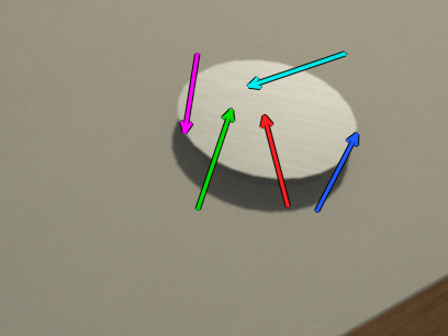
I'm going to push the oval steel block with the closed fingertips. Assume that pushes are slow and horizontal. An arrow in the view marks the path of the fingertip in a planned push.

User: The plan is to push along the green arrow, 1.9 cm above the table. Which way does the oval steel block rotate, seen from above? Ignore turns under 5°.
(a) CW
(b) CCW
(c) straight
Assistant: a
